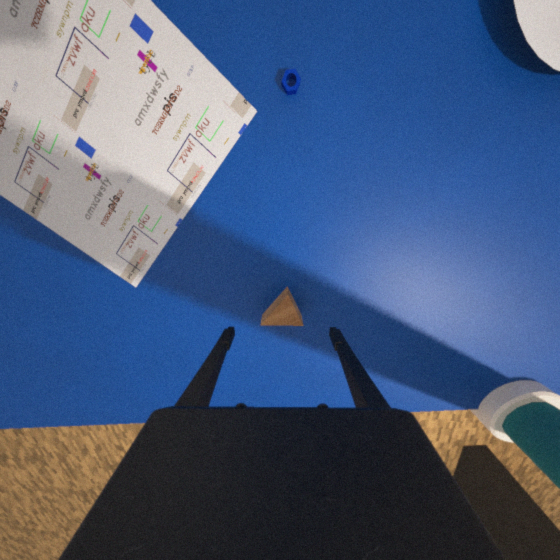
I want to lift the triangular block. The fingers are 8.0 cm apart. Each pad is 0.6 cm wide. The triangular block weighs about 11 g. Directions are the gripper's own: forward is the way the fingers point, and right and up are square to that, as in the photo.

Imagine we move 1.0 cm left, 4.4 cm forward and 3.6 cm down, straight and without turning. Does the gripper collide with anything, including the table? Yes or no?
No

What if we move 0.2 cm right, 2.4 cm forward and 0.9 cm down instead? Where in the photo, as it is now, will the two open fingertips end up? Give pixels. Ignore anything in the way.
(243, 324) and (324, 324)

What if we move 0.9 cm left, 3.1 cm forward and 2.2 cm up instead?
(231, 292) and (314, 293)

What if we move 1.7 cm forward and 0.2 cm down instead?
(239, 321) and (324, 322)

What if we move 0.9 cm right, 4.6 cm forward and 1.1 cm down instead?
(253, 315) and (327, 315)
